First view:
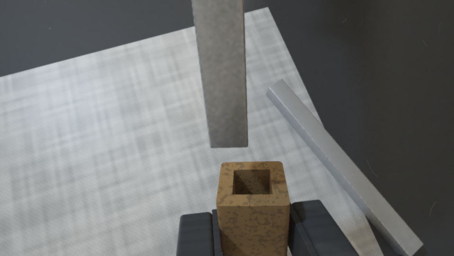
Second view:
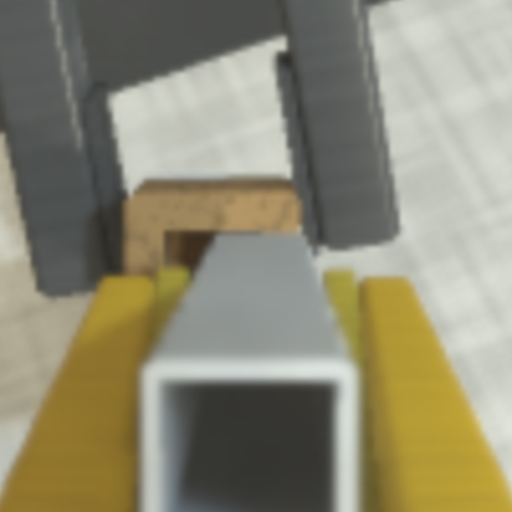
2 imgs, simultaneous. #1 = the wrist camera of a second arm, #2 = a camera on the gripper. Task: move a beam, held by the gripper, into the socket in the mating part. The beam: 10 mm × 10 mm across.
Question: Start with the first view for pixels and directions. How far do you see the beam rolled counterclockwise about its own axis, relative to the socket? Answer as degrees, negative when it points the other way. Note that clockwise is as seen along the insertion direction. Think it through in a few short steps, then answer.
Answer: Across its tip, its midline runs from (211, 137) to (248, 136)
Matched to the socket, that would run from (211, 137) to (248, 136)
So it's rolled about 0°
So: 0
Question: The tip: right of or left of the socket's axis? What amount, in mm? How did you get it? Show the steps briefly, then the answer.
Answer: Tip at (229, 136), socket at (252, 181)
Gap along the axis ≈ 17.3 mm
Pushed straight in, it lands at (233, 186)
Its miss has a component of 18.8 px left
Scale that way ≈ 3.28 px/mm
Offset = 18.8 / 3.28 = 5.7 mm
So: left, 5.7 mm
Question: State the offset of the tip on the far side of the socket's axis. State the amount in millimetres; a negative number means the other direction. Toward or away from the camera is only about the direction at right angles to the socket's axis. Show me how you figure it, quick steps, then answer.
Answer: Tip at (229, 136), socket at (252, 181)
Gap along the axis ≈ 17.3 mm
Pushed straight in, it lands at (233, 186)
Its miss has a component of 4.4 px closer to the camera
Scale that way ≈ 2.17 px/mm
Offset = 4.4 / 2.17 = 2.0 mm
So: -2.0
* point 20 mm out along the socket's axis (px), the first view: (250, 123)
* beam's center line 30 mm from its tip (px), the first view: (220, 18)
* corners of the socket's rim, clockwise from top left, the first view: (233, 169), (269, 169), (272, 194), (232, 194)
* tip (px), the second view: (260, 279)
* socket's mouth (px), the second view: (212, 278)
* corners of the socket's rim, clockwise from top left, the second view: (163, 229), (261, 229), (261, 326), (164, 326)
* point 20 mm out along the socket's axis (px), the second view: (208, 303)
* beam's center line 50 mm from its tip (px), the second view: (257, 330)
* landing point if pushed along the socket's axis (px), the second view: (259, 259)
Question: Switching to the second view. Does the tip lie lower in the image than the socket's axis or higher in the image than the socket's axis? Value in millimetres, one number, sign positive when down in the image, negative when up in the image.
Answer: -2.3
